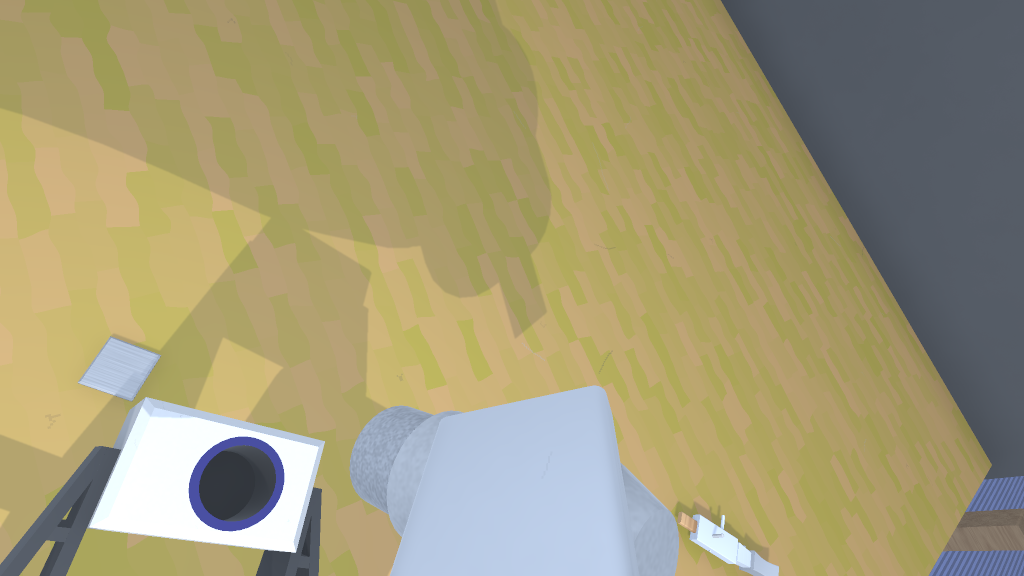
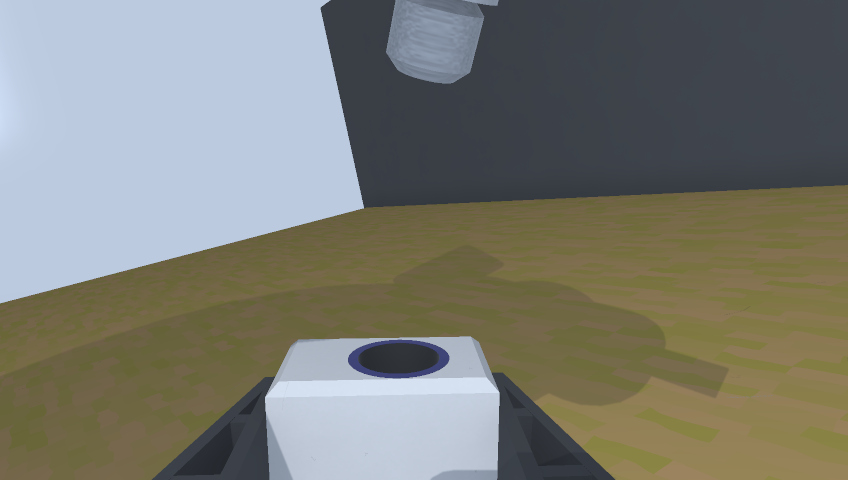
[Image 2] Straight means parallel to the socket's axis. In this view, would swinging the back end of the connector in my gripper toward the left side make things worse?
No
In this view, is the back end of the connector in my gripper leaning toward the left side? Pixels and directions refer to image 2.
No
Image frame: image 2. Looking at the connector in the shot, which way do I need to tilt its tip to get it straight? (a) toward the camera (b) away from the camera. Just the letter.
a
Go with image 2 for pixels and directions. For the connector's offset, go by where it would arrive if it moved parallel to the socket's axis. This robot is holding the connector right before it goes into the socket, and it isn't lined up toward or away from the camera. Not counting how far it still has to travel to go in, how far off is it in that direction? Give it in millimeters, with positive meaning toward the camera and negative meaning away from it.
-3.2 mm
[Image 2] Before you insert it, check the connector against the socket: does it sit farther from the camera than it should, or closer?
Farther
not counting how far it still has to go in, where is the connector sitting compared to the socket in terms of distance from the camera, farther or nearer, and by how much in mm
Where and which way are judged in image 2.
farther, 3.2 mm
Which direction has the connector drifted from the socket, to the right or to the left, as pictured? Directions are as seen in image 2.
It has drifted to the right.
